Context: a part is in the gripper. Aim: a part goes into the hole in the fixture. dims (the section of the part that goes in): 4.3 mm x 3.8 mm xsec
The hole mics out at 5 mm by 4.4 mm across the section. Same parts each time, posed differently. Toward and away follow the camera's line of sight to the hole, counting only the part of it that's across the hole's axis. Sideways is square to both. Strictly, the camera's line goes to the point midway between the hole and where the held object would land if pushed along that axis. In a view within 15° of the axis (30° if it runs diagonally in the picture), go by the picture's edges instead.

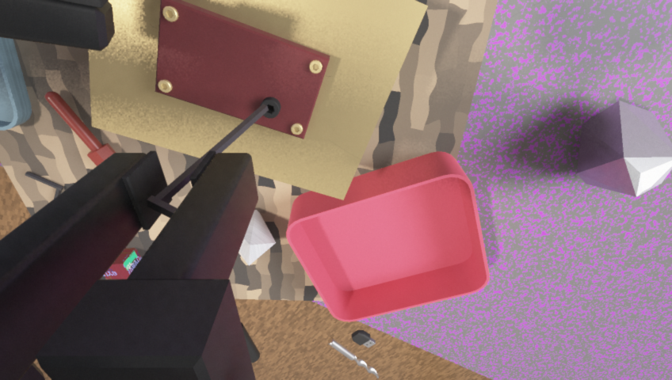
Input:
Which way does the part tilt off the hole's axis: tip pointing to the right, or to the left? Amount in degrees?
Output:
Right, 11°

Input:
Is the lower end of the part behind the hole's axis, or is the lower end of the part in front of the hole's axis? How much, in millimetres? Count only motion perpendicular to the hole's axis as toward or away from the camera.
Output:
In front, 4 mm

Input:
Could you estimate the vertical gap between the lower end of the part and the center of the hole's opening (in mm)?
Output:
11 mm

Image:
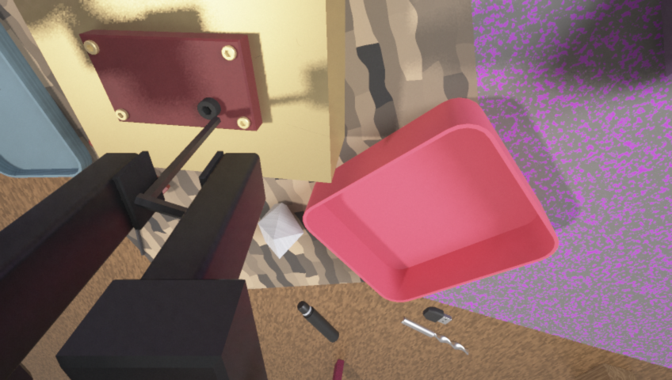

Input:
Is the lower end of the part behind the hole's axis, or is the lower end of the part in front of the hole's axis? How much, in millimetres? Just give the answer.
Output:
In front, 1 mm

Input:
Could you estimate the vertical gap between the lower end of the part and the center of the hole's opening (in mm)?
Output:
0 mm

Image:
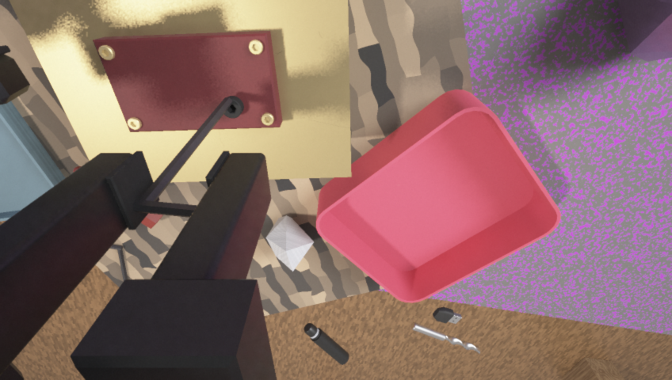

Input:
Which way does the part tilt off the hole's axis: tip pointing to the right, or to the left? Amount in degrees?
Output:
Right, 8°

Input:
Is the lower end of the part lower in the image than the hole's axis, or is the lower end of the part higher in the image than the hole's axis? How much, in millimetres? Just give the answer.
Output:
Higher, 5 mm

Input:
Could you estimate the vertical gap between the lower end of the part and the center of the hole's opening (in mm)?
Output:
1 mm

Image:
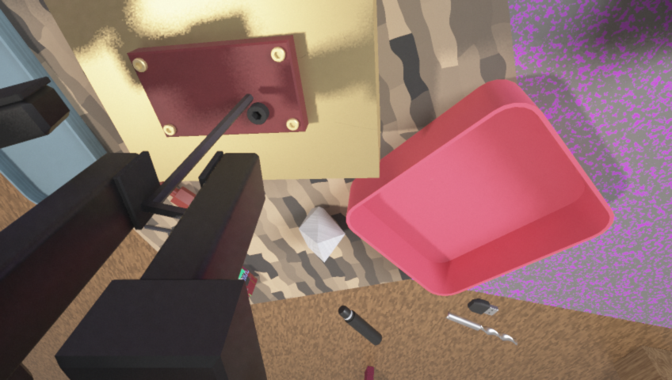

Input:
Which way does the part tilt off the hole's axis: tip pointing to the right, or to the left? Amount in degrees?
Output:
Right, 2°

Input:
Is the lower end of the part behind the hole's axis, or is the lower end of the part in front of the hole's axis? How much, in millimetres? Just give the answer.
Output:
In front, 7 mm

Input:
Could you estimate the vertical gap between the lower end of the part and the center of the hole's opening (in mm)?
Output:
2 mm
